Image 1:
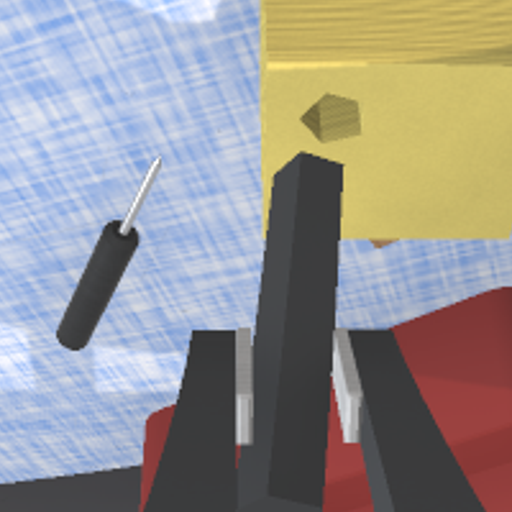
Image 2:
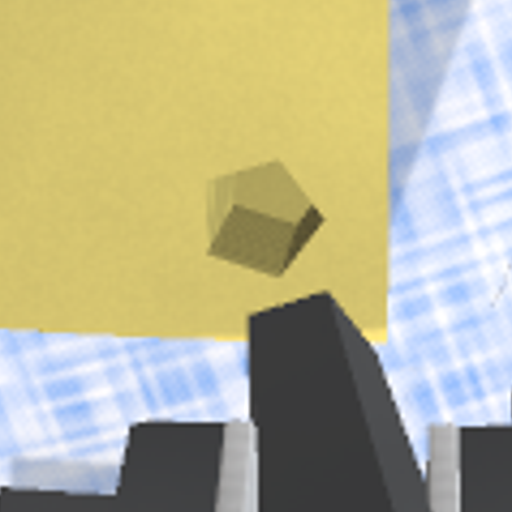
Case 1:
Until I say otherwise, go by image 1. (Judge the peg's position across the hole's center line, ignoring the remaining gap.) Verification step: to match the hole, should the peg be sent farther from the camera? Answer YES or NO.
YES
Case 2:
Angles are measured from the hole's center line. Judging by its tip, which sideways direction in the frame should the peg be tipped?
Left
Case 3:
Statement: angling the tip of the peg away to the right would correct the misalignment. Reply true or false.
false
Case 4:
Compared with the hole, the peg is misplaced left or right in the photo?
Left
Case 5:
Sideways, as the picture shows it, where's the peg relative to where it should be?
Too far left
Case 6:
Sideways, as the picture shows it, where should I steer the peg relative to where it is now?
Further right
